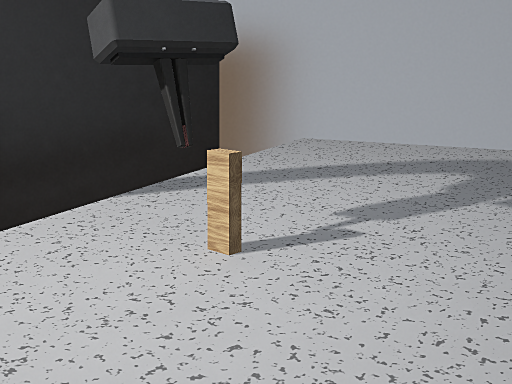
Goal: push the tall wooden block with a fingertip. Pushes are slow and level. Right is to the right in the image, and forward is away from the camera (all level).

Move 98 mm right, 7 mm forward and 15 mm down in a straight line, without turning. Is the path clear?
No
